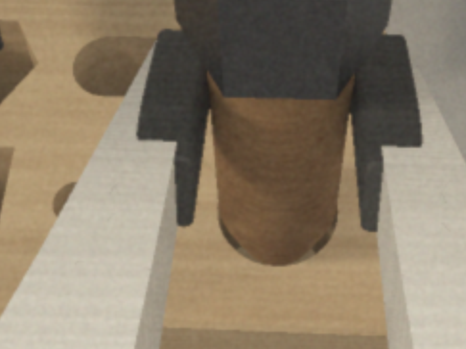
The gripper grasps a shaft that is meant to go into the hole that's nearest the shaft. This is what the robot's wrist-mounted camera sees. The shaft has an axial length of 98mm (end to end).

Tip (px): (276, 231)
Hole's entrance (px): (277, 209)
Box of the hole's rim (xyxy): [217, 157, 337, 266]
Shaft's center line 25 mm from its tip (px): (278, 175)
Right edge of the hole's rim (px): (338, 212)
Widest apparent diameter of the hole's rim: 121 px
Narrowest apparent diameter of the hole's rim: 108 px
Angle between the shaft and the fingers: 66°
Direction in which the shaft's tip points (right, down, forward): [0.00, 0.56, 0.83]
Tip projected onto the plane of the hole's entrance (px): (276, 231)
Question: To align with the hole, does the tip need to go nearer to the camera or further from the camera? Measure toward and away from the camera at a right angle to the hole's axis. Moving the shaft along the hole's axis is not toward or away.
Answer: Further
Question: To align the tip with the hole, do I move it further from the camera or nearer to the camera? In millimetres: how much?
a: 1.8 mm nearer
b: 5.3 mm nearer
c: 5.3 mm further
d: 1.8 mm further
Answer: c
